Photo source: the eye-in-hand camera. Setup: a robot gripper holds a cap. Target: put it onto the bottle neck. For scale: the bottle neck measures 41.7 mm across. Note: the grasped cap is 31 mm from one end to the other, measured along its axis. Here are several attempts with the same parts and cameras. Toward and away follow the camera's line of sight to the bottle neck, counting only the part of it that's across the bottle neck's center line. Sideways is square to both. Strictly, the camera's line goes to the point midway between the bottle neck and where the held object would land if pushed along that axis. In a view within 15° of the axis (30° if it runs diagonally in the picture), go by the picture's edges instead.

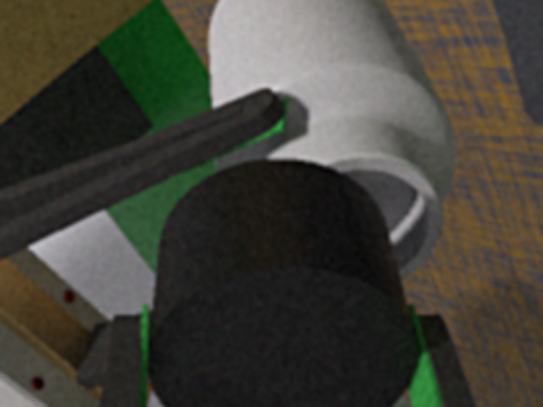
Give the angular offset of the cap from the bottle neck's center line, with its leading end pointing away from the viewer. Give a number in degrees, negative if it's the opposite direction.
2
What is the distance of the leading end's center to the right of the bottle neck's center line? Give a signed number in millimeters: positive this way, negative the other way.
-17.6
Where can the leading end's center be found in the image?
[274, 255]
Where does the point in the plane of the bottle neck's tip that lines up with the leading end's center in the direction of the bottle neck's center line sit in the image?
[269, 212]
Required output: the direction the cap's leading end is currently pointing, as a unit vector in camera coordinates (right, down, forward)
[0.08, -0.65, 0.76]

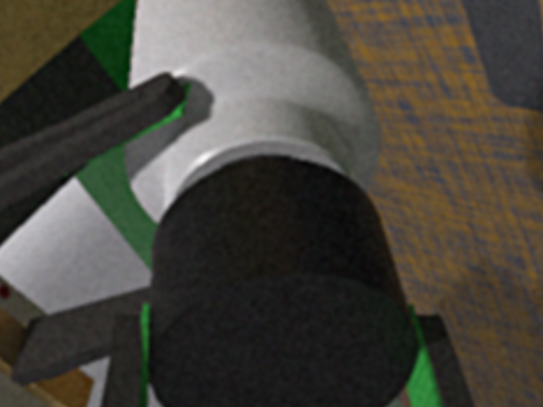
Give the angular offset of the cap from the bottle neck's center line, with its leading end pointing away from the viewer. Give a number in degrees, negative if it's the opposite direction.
0
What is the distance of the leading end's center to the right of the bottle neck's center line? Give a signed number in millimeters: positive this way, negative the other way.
0.0
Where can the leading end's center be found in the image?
[268, 252]
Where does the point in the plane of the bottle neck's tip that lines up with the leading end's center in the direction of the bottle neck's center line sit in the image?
[264, 220]
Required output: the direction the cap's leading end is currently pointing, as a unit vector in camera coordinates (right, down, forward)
[0.02, -0.67, 0.74]

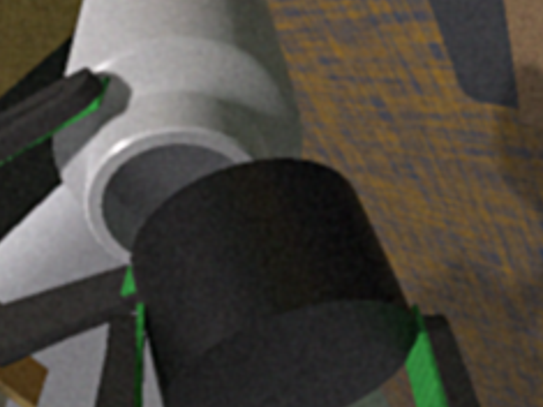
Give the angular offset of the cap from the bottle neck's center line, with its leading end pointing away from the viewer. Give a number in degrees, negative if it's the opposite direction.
-12
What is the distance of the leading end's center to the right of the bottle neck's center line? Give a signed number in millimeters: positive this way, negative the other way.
13.5
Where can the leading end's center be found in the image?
[247, 241]
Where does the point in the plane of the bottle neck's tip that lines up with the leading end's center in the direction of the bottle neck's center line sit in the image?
[241, 188]
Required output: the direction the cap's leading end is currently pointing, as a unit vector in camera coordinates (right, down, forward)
[-0.20, -0.79, 0.59]

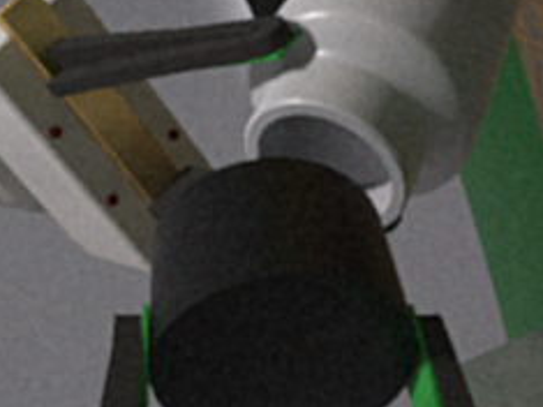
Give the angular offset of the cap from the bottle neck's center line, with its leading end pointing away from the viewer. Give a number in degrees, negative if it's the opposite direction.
22
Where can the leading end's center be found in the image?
[268, 252]
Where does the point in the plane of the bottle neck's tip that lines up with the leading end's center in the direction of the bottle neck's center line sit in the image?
[328, 148]
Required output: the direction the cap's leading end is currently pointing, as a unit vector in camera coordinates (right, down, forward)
[0.02, -0.67, 0.74]

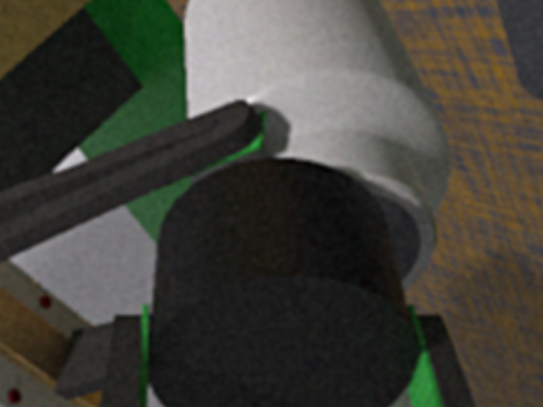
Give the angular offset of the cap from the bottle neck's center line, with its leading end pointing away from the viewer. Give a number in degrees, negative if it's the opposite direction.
2
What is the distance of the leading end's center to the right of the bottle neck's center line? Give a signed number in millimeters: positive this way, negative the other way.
-13.3
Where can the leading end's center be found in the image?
[273, 251]
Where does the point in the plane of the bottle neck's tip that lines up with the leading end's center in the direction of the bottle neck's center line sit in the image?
[273, 247]
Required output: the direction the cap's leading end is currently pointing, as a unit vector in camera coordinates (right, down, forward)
[0.06, -0.69, 0.72]

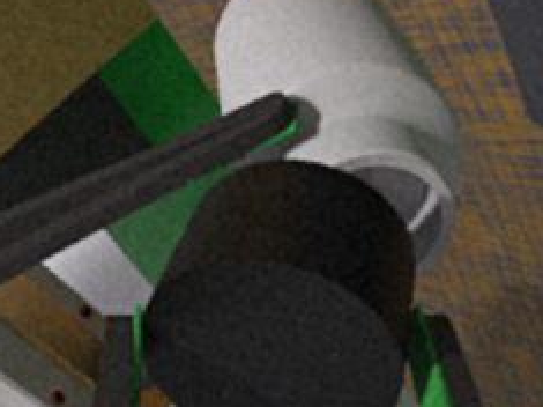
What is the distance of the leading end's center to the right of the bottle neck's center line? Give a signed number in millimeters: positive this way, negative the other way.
-16.1
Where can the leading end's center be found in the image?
[300, 259]
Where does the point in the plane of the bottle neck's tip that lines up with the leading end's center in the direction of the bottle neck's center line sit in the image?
[290, 209]
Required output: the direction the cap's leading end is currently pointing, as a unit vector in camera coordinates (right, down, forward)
[0.33, -0.61, 0.72]

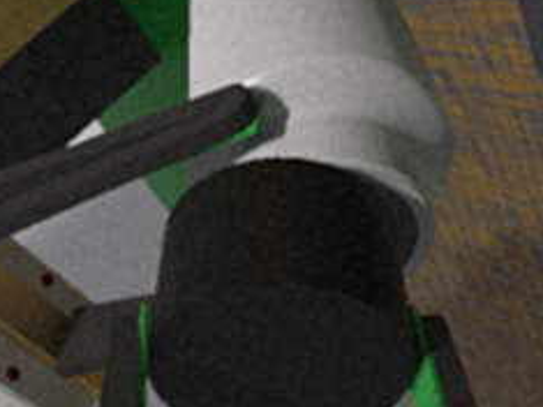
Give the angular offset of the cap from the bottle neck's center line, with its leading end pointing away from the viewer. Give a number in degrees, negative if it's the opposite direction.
1
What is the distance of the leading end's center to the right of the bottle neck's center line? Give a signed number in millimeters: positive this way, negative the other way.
-11.4
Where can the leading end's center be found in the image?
[280, 247]
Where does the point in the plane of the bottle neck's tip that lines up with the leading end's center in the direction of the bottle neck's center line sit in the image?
[279, 242]
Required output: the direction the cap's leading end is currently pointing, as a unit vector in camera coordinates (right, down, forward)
[0.11, -0.72, 0.68]
